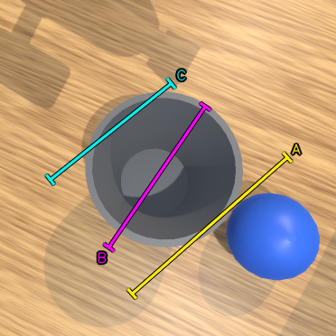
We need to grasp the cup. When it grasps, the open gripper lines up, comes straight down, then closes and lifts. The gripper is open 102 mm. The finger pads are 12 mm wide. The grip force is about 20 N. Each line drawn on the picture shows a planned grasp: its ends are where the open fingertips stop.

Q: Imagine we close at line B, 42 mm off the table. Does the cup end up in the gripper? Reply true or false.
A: true
